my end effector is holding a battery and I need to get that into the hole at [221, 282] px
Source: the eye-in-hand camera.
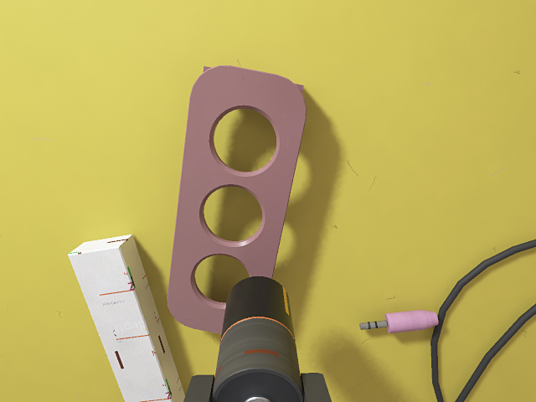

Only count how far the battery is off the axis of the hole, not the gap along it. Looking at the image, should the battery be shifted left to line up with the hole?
Yes
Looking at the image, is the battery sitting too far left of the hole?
No
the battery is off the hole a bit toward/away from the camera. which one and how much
toward, 5.8 mm
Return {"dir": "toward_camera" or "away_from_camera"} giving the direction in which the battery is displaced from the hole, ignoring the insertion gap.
{"dir": "toward_camera"}
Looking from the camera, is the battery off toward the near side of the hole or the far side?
Near side
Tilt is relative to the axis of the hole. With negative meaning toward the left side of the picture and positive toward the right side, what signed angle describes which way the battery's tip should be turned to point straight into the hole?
+5°
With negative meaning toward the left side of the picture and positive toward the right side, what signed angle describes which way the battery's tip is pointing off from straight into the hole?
-5°
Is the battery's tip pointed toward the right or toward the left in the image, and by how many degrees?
Toward the left, 5°
